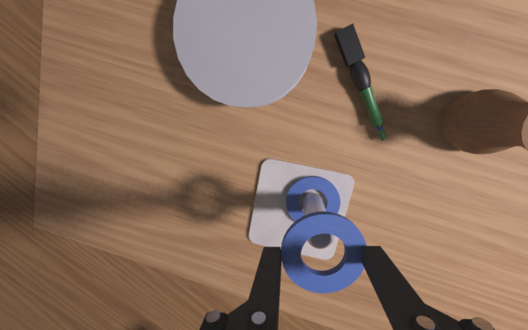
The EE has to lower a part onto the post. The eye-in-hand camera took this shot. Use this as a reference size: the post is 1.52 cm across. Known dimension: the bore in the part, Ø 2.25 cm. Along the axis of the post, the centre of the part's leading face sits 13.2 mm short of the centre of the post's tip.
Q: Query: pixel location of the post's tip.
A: x=320, y=238
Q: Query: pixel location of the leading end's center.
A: x=322, y=250
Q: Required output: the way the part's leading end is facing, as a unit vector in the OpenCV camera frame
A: [0.04, -0.16, 0.99]
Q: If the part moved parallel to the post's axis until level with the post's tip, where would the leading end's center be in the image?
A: x=319, y=237
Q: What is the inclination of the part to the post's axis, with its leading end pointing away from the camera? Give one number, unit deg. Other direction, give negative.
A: 2
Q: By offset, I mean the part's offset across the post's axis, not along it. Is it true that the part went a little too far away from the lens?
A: No
